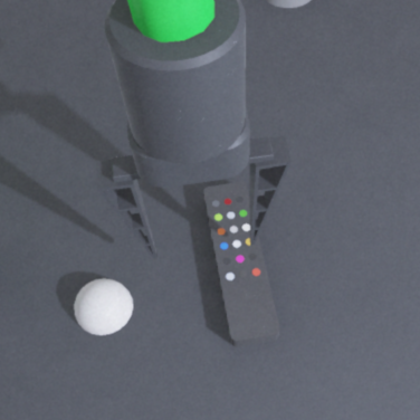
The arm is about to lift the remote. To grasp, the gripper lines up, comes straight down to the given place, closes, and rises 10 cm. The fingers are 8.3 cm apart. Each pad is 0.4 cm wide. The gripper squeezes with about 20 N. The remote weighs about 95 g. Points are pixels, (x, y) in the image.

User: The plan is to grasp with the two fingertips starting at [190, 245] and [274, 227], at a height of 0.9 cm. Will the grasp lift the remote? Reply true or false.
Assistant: true
